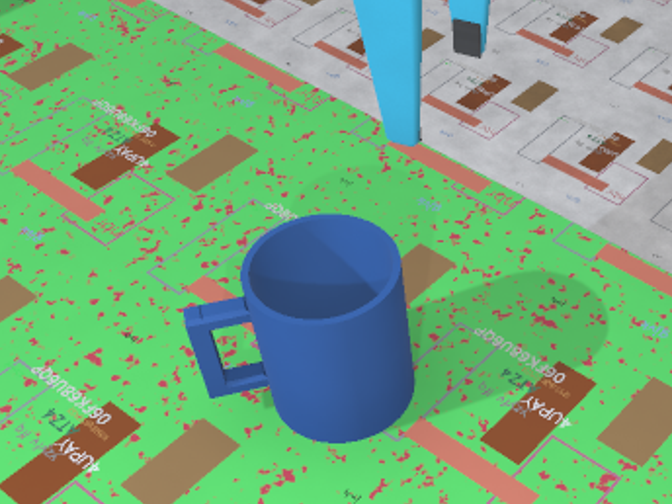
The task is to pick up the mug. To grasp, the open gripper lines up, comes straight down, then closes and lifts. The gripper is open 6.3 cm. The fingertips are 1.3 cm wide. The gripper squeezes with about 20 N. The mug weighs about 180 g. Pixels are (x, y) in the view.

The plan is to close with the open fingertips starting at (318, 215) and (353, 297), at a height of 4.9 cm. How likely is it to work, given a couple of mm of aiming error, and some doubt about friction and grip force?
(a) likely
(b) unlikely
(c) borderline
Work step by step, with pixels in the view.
Way in: clear.
The fingers overlap it by 3.5 cm from their tips.
Width at the pads: 0.4 cm
Once gripped, the pads press on it head-on.
Weight: about 180 g
Center of mass: (321, 341), 3.6 cm horizontally from the middle of where it's gripped
The pads can hold that.
Answer: a
